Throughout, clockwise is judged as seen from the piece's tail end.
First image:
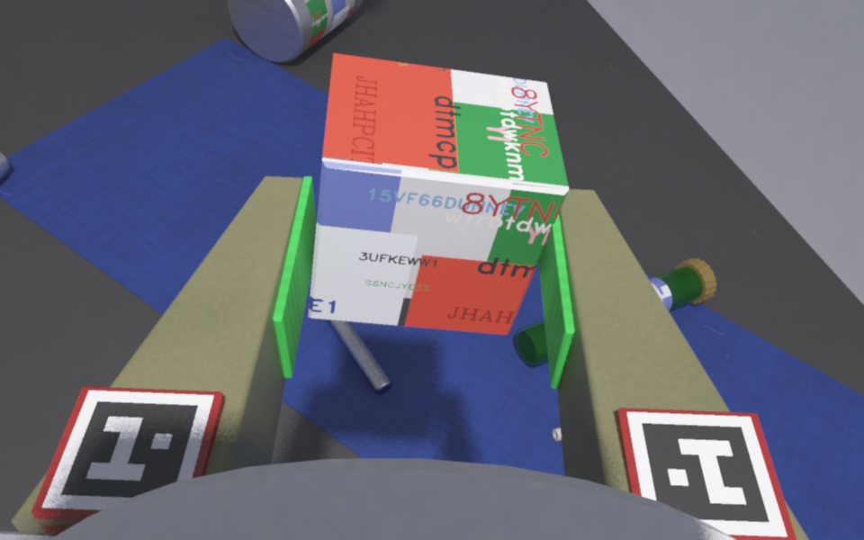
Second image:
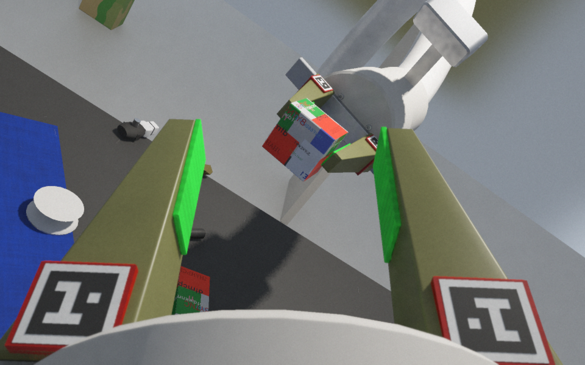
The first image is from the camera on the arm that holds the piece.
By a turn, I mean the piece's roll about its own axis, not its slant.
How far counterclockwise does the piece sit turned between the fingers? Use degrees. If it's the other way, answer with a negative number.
-8
